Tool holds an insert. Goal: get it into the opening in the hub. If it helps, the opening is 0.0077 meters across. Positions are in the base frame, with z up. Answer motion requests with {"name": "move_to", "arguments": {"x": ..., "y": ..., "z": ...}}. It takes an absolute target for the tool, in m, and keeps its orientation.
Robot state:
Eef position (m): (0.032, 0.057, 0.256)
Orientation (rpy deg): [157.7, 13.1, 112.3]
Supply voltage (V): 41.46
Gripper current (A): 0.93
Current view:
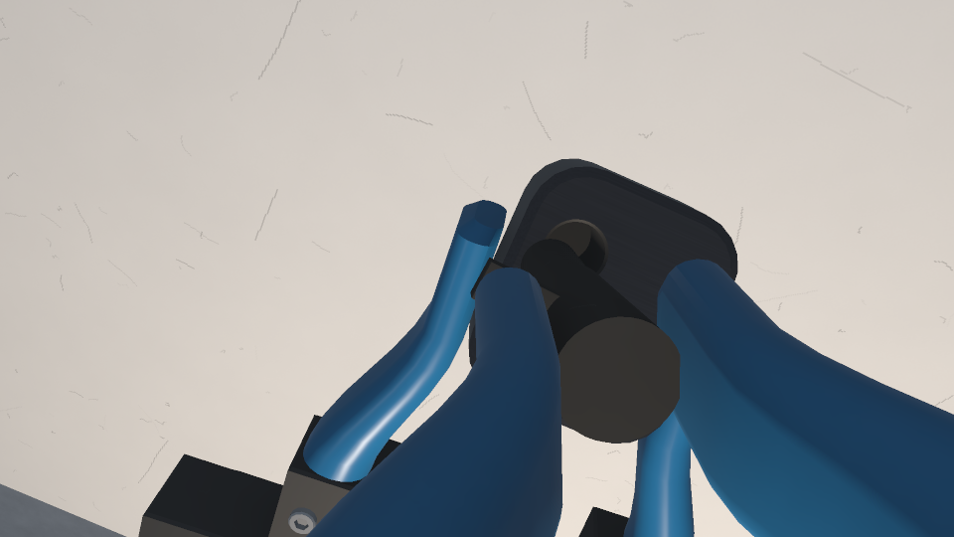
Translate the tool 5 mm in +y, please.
{"name": "move_to", "arguments": {"x": 0.032, "y": 0.062, "z": 0.256}}
